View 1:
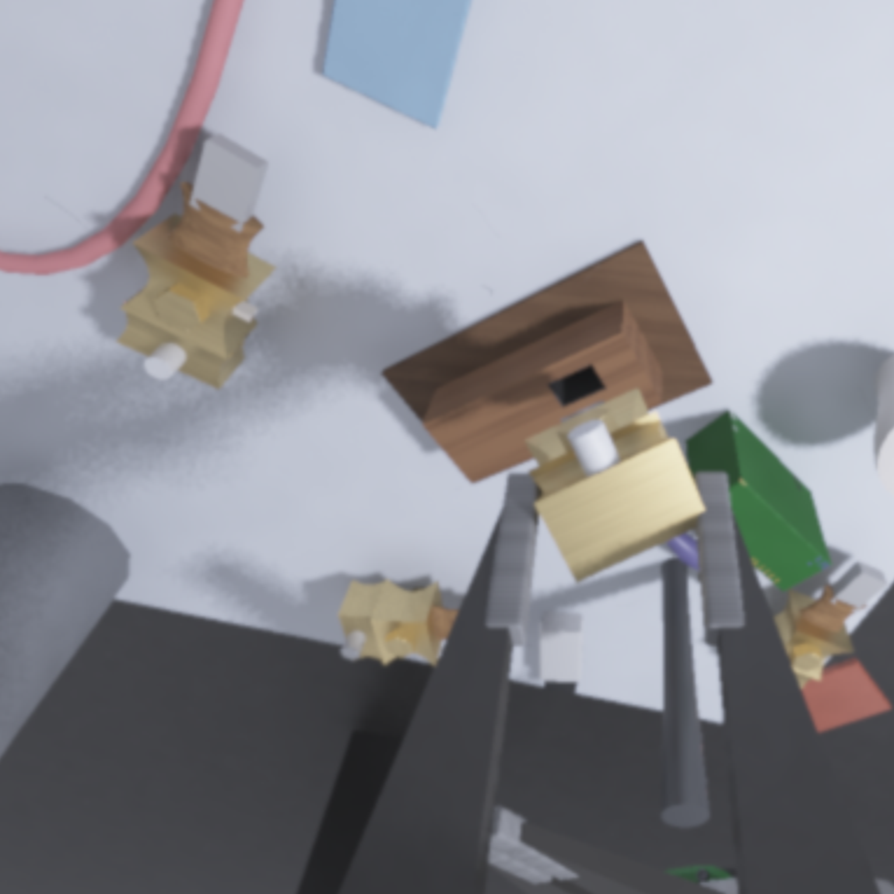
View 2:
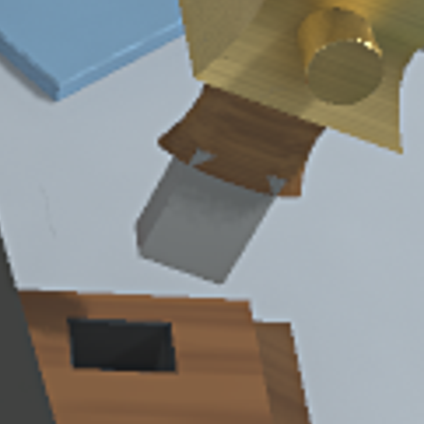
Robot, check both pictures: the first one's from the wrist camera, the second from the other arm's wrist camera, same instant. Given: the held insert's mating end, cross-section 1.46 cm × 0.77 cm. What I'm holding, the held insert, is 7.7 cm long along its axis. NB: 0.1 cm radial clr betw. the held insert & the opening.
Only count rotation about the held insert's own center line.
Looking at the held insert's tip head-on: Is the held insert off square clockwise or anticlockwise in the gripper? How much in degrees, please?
clockwise, 23°

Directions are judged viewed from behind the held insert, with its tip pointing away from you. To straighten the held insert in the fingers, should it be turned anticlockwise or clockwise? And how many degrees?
clockwise, 23°
